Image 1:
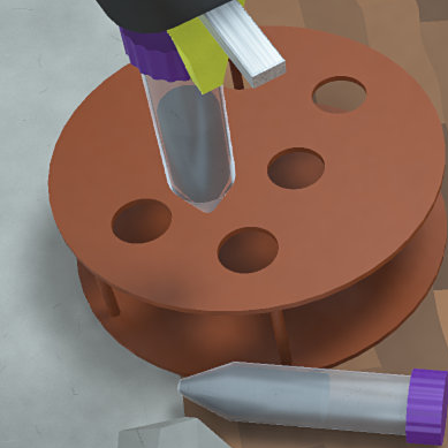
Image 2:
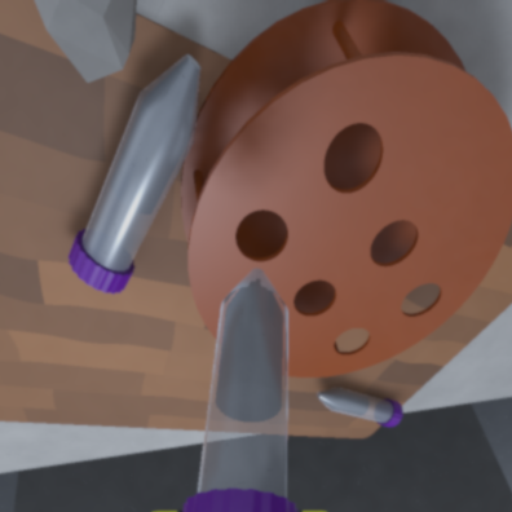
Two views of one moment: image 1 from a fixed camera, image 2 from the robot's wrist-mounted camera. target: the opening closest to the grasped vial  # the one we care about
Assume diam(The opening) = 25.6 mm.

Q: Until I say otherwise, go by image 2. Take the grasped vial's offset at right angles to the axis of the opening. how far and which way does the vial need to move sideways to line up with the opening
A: 5.7 mm right
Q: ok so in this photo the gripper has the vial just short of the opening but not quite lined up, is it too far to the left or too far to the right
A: too far to the left
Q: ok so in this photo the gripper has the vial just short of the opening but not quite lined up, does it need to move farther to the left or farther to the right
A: farther to the right
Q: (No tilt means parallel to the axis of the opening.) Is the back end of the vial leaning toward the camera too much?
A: Yes
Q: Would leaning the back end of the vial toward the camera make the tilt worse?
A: Yes
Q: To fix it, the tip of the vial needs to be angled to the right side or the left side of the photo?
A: It needs to be angled to the left side.
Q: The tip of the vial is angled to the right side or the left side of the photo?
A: It is angled to the right side.
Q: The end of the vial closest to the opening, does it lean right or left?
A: It leans right.
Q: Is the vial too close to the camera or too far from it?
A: Too close
